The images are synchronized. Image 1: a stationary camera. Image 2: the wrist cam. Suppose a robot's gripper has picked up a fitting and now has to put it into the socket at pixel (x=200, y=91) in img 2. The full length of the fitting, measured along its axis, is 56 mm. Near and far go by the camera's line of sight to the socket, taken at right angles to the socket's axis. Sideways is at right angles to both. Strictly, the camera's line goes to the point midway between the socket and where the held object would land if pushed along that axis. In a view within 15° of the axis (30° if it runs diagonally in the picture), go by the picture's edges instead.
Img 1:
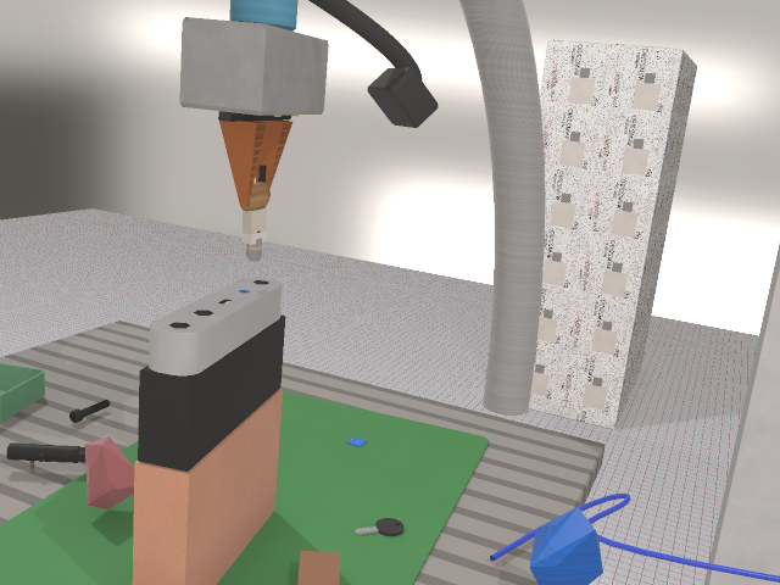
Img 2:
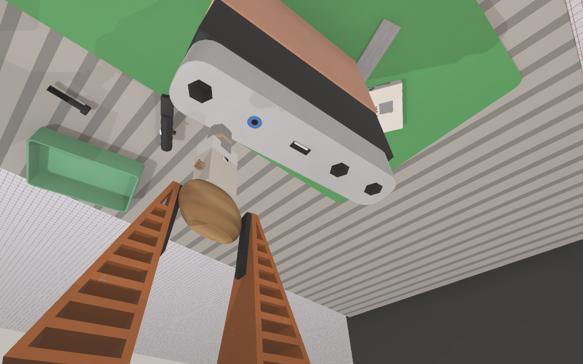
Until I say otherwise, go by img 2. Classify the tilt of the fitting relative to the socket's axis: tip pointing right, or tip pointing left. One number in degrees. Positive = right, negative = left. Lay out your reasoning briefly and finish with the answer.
Tip at [220, 129]
50 mm back along its center line: [212, 217]
If it were straight, that would be at [199, 213]
The difference has a component of 14.0 px right
At about 2.88 px/mm, that's 14.0 / 2.88 = 4.9 mm
Its back end leans asin(4.9 / 50) = 6° that way, so its tip points left
Answer: -6
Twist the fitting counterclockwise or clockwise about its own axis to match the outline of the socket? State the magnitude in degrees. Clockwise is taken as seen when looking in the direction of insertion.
Counterclockwise, 20 degrees
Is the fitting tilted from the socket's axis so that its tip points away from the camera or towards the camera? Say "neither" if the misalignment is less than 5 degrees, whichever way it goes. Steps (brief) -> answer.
If it were straight, the fitting would be seen about 37° from end-on
It's seen about 39° from end-on
Its back end leans 39 - 37 = 2° away from the camera, so its tip points towards the camera
Answer: neither
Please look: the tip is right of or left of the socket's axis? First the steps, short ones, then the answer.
Tip at [220, 129], socket at [200, 91]
Gap along the axis ≈ 19.8 mm
Pushed straight in, it lands at [225, 107]
Its miss has a component of 29.0 px right
Scale that way ≈ 2.07 px/mm
Offset = 29.0 / 2.07 = 14.0 mm
Answer: Right
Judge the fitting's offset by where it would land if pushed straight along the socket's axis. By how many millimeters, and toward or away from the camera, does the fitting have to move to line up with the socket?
3.5 mm toward the camera.
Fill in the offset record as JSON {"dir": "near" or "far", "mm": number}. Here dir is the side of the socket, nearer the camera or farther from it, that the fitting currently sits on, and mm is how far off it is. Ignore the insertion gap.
{"dir": "far", "mm": 3.5}
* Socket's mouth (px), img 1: [261, 282]
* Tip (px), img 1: [254, 260]
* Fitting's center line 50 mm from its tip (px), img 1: [254, 192]
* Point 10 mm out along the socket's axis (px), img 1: [262, 269]
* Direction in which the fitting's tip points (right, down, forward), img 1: [-0.07, 0.94, 0.34]
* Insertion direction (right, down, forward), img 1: [-0.10, 0.96, 0.25]
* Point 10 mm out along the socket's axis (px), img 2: [196, 102]
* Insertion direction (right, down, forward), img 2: [-0.03, -0.71, 0.71]
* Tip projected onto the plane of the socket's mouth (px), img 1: [252, 286]
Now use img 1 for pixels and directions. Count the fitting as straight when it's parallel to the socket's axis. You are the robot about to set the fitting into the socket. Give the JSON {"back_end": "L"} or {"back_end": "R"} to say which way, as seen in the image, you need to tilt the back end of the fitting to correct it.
{"back_end": "R"}
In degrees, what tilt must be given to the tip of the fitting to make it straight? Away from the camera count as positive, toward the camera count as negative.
-5°
